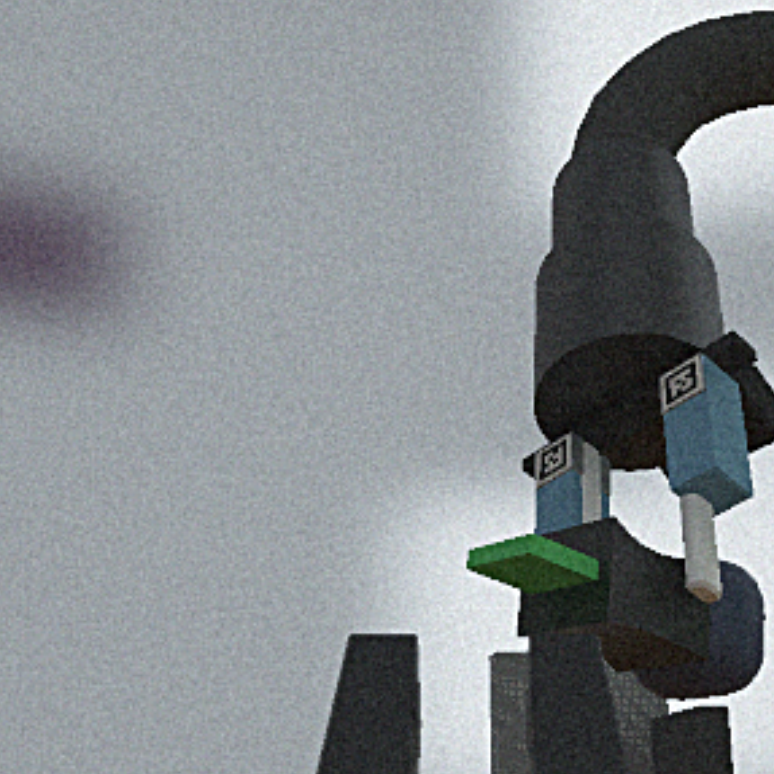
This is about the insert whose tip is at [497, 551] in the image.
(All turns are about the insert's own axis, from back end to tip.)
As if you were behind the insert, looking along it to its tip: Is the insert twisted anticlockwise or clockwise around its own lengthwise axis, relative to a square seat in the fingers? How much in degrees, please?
Anticlockwise, 16 deg

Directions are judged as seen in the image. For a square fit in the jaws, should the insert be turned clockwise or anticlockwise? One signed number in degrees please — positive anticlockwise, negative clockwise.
+16

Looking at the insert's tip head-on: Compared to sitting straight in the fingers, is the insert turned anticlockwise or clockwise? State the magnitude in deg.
Clockwise, 16 deg
